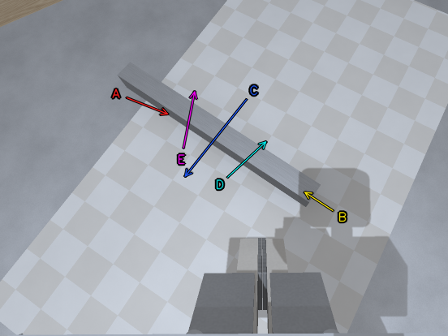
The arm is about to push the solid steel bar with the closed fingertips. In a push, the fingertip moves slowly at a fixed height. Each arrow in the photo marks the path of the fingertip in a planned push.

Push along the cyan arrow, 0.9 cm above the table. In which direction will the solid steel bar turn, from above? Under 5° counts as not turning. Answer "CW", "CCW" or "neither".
CCW
